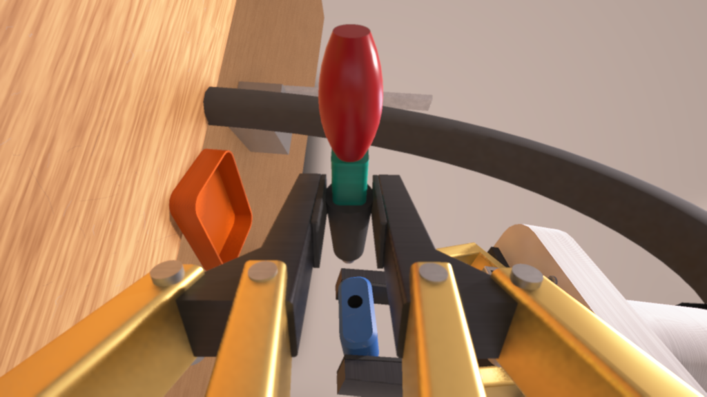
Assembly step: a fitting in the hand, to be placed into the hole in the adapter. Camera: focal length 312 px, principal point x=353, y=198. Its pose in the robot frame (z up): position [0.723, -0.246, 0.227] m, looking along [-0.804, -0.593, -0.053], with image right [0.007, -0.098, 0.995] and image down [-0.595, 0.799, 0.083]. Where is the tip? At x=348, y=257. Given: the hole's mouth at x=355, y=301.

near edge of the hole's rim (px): x=356, y=308
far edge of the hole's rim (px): x=354, y=295
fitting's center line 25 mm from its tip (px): x=349, y=214
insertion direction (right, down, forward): [0.10, 0.78, 0.61]
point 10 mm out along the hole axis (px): x=352, y=286
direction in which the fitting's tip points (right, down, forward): [-0.02, 0.68, 0.73]
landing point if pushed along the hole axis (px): x=353, y=288
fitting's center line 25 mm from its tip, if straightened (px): x=340, y=205

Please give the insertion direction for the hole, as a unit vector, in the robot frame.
[-0.96, 0.25, 0.13]

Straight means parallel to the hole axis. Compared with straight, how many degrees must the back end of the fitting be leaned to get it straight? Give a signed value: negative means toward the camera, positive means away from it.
+9.9°

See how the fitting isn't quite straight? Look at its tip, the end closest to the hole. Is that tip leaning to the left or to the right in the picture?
Left

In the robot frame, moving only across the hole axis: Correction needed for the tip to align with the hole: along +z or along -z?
+z

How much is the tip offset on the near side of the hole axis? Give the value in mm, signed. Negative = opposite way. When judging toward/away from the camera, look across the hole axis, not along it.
-6.1

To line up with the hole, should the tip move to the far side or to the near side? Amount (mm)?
6.1 mm to the near side

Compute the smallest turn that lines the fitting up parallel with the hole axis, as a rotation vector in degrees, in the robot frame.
[1, 7, -8]
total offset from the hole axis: 6.1 mm
